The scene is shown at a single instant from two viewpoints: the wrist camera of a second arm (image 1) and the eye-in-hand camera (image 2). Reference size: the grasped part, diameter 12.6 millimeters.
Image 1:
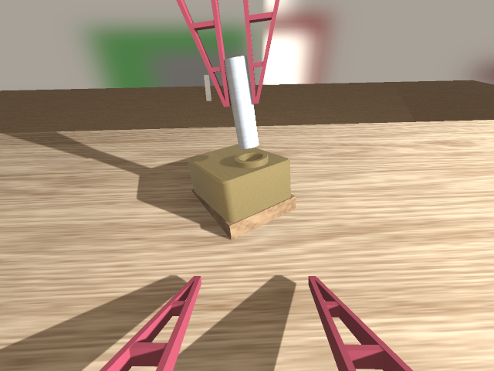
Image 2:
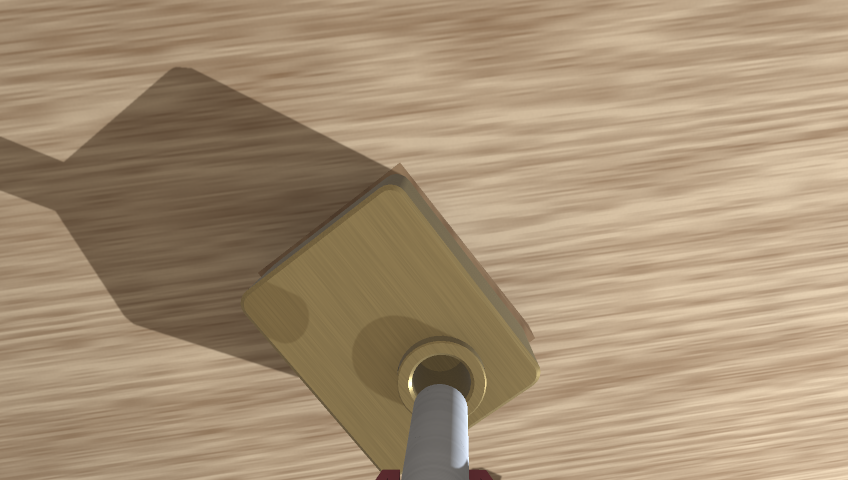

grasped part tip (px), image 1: (248, 145)
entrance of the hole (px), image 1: (250, 156)
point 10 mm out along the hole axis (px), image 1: (249, 141)
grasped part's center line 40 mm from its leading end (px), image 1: (237, 75)
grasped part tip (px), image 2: (440, 409)
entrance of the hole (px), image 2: (441, 384)
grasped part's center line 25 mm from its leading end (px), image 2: (435, 472)
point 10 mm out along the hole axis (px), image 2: (442, 403)
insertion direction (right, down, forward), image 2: [0.03, -0.21, 0.98]
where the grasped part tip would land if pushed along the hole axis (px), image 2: (439, 393)
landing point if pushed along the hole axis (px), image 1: (250, 157)
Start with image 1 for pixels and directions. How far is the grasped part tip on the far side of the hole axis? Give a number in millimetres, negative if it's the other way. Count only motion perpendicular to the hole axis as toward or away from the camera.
-2.4
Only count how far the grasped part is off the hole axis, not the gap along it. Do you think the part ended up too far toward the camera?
Yes
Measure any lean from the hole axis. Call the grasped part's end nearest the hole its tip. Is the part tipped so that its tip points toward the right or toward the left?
Its tip points toward the right.
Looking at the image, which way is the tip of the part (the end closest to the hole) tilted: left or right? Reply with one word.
right
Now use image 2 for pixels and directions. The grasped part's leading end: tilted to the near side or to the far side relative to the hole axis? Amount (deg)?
far side, 1°
